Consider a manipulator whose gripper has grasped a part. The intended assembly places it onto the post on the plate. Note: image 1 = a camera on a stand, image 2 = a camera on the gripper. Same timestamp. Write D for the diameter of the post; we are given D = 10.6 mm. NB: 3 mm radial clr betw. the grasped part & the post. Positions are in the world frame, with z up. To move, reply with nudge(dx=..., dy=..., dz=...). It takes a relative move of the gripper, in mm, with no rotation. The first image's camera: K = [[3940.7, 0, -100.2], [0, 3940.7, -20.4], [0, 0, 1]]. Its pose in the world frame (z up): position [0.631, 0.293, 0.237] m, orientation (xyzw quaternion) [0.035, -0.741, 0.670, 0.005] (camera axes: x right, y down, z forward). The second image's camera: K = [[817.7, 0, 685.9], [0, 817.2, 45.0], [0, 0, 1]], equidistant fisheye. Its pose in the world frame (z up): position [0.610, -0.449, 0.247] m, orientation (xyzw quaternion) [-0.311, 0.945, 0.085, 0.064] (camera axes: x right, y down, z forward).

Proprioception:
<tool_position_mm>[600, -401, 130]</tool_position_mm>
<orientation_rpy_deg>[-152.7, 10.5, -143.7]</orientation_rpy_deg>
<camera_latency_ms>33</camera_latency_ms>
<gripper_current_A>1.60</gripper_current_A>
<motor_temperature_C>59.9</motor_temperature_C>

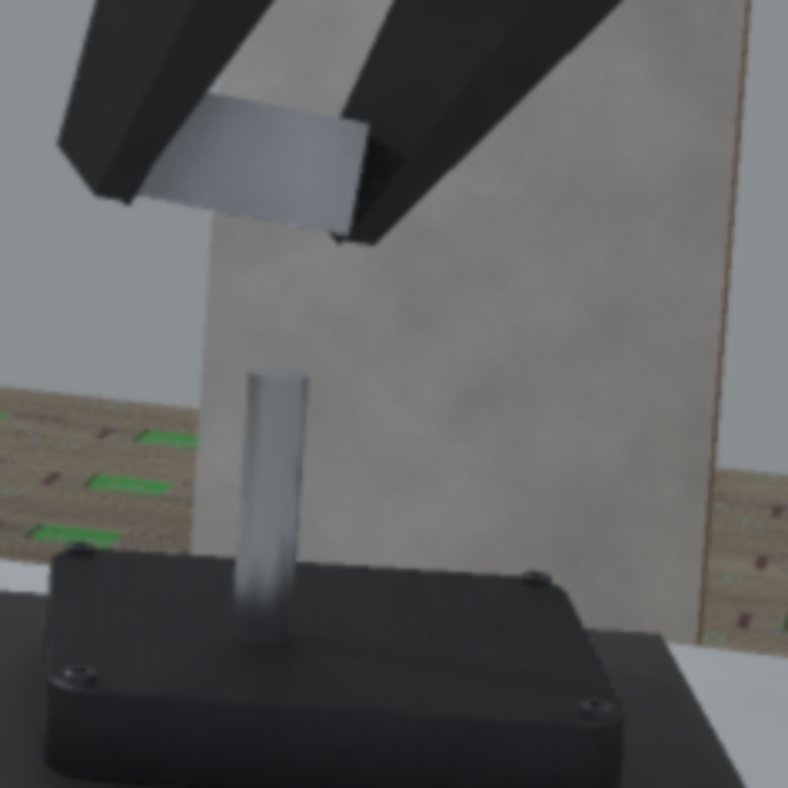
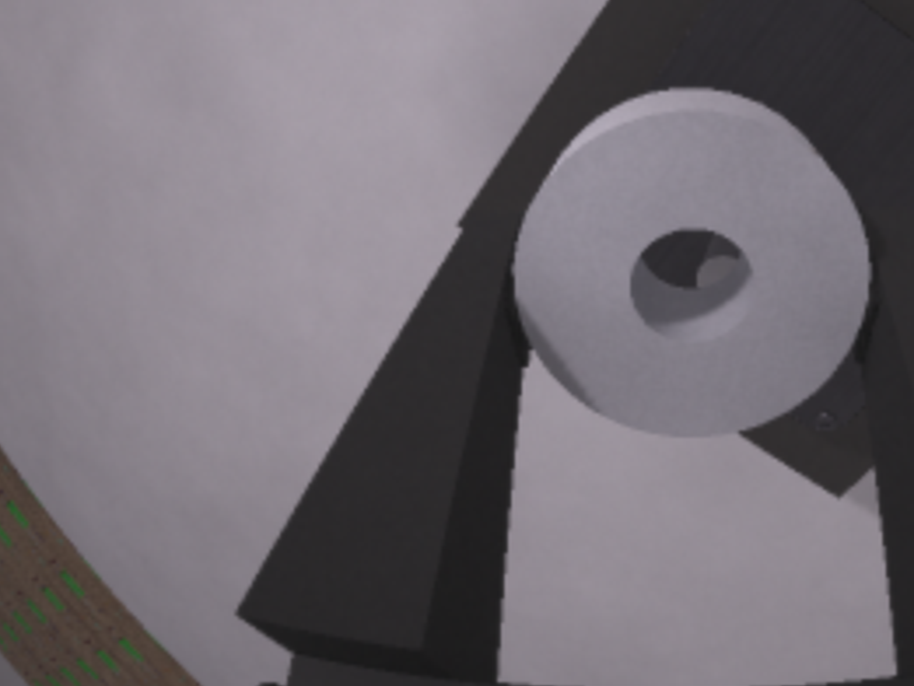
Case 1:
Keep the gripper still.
nudge(dx=0, dy=0, dz=0)

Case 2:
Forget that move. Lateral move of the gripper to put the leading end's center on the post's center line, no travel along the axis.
nudge(dx=-12, dy=14, dz=0)

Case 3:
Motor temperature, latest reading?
59.9 C
